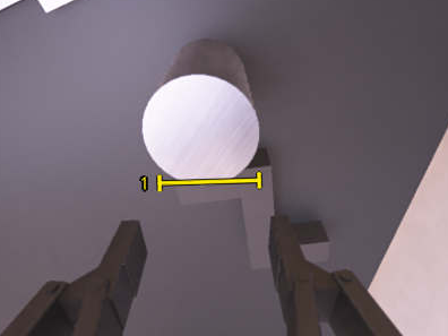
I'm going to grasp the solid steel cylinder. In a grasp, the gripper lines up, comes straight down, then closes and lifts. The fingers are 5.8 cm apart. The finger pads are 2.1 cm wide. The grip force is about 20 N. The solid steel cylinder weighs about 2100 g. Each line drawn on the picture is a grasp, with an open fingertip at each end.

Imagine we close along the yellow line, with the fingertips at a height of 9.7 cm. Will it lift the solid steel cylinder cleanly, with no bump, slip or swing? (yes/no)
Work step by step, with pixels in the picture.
Open fingertips: [159, 183] and [259, 180]
Way in: clear.
The fingers overlap it by 0.4 cm from their tips.
They meet a corner or a slope.
That's too steep for friction to hold.
Answer: no
